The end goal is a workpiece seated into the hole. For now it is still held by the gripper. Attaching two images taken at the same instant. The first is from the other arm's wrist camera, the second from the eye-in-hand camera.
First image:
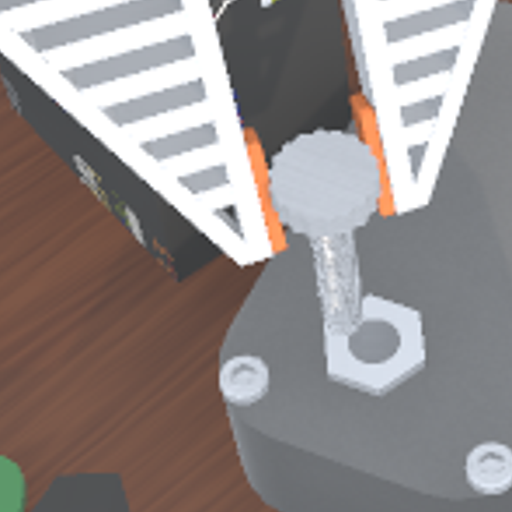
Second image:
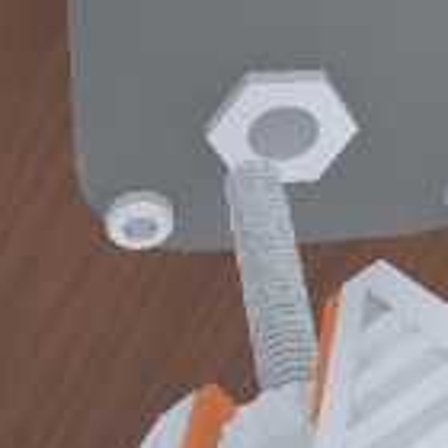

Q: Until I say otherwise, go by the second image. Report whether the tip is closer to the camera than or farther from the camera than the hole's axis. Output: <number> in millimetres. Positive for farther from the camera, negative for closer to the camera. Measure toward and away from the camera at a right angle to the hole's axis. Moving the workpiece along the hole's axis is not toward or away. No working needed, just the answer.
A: +0.3

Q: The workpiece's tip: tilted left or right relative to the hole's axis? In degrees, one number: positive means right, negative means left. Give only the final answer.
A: -1

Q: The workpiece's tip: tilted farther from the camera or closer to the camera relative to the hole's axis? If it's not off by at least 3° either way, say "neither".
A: neither

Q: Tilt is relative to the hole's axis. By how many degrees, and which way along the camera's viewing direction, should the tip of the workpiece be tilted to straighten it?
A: 2° away from the camera

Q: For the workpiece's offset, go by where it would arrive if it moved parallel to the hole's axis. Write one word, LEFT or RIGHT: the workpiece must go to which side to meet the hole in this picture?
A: RIGHT

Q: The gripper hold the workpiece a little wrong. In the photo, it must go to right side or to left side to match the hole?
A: Right side
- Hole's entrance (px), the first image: (374, 341)
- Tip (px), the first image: (343, 318)
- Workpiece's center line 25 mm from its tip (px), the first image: (326, 197)
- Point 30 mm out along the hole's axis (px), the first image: (353, 191)
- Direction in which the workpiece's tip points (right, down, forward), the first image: [-0.02, 0.61, 0.79]
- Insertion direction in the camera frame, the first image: [0.00, 0.63, 0.77]
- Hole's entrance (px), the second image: (283, 134)
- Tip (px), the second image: (252, 178)
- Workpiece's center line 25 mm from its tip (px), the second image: (300, 422)
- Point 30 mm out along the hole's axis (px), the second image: (338, 410)
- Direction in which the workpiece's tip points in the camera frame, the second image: [-0.26, -0.59, 0.77]
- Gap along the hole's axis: 4.6 mm
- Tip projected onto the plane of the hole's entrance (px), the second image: (247, 144)
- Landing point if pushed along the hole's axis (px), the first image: (347, 339)
